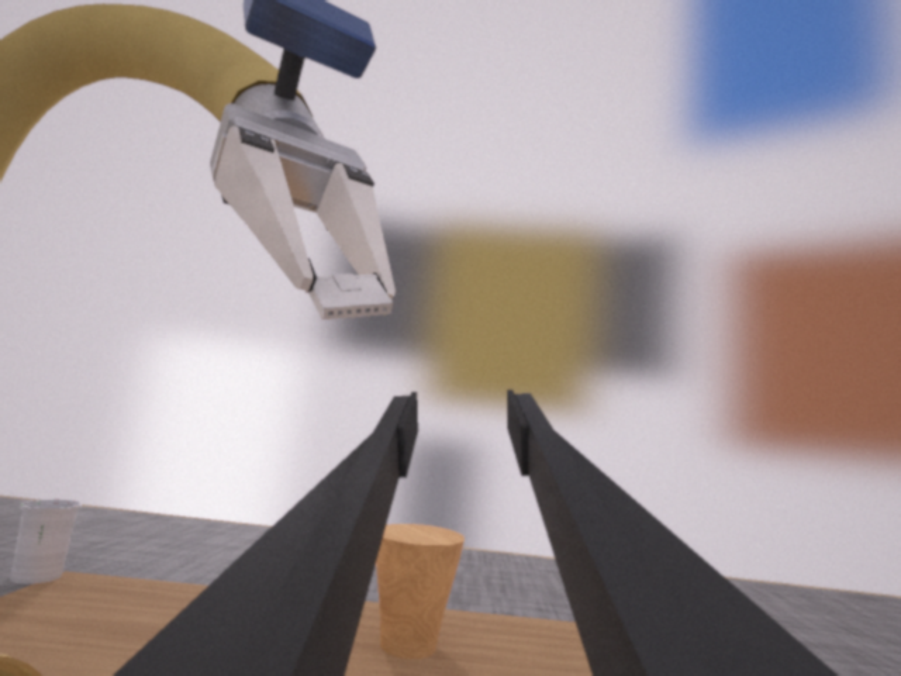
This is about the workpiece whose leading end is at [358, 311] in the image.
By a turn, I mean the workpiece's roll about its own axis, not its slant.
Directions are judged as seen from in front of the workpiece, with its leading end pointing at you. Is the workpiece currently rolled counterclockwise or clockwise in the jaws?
Counterclockwise
